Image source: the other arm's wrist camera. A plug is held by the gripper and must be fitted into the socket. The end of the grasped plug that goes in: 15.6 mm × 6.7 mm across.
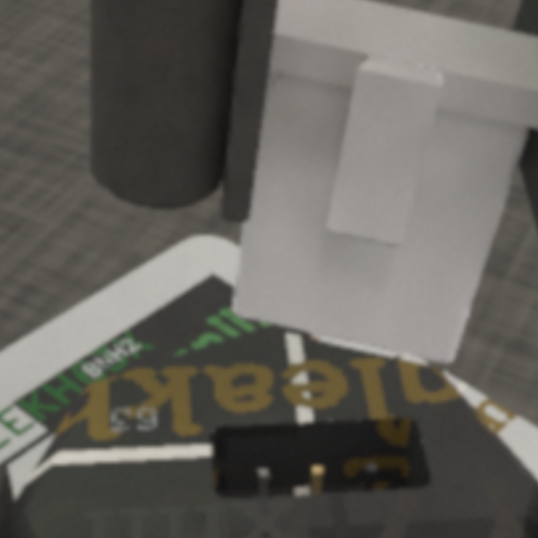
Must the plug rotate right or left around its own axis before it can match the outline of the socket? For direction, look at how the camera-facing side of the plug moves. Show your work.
Across its leading end, its midline runs from (240, 289) to (455, 338)
Matched to the socket, that would run from (237, 308) to (453, 319)
So it's rolled about 17° left
So: right

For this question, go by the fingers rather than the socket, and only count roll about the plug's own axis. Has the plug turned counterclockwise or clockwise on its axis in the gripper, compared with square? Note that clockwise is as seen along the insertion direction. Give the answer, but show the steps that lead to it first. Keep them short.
Across its leading end, its midline runs from (240, 289) to (455, 338)
Square in the fingers, that would run from (237, 301) to (455, 326)
So it's rolled about 11° clockwise
So: clockwise

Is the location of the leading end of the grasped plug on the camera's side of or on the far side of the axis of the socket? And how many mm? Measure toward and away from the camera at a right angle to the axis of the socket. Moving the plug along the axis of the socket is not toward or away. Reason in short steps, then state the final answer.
Leading end at (347, 314), socket at (318, 456)
Gap along the axis ≈ 10.6 mm
Pushed straight in, it lands at (336, 420)
Its miss has a component of 37.7 px away from the camera
Scale that way ≈ 9.36 px/mm
Offset = 37.7 / 9.36 = 4.0 mm
So: 4.0 mm to the far side

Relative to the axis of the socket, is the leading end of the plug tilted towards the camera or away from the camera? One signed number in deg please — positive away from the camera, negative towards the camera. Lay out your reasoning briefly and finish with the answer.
Leading end at (347, 314)
10 mm back along its center line: (376, 185)
If it were straight, that would be at (359, 189)
The difference has a component of 6.5 px away from the camera
At about 9.13 px/mm, that's 6.5 / 9.13 = 0.7 mm
Its tail end leans asin(0.7 / 10) = 4° that way, so its leading end points towards the camera
So: -4

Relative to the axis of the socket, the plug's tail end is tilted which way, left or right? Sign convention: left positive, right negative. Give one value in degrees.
-6

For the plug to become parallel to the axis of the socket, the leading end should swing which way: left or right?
right

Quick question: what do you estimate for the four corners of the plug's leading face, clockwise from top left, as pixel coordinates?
(249, 264), (458, 311), (451, 367), (229, 316)

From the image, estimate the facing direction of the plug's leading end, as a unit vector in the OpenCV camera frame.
[-0.13, 0.65, 0.75]
